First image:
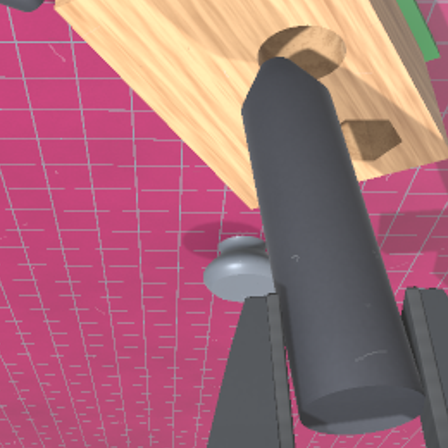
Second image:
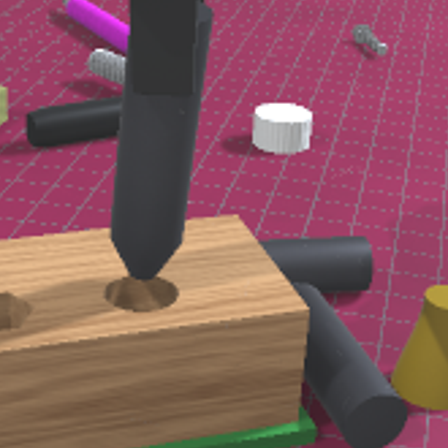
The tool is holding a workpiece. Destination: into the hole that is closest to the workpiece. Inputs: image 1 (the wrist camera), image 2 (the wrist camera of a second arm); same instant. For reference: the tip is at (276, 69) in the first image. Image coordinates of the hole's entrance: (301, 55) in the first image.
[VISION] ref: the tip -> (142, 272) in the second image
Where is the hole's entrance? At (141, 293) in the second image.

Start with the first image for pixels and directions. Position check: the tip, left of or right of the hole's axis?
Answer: Left

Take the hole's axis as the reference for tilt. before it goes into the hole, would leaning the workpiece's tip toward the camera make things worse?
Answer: no

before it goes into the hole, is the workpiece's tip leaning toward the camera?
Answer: no

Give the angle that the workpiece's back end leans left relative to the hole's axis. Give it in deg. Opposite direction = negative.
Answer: -5

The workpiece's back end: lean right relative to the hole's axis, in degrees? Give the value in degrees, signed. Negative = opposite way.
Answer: +5
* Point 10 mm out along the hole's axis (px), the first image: (307, 95)
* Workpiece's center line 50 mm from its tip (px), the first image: (337, 310)
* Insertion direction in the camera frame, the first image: [0.04, -0.76, 0.65]
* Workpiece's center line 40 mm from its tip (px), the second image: (159, 116)
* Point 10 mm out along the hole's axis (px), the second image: (142, 254)
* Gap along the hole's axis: 3 mm
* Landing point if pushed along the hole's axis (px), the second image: (142, 282)
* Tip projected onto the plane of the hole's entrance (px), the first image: (275, 58)

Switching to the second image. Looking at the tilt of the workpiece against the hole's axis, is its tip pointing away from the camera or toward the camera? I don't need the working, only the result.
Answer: Away

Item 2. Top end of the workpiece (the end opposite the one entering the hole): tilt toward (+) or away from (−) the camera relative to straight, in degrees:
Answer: 5°
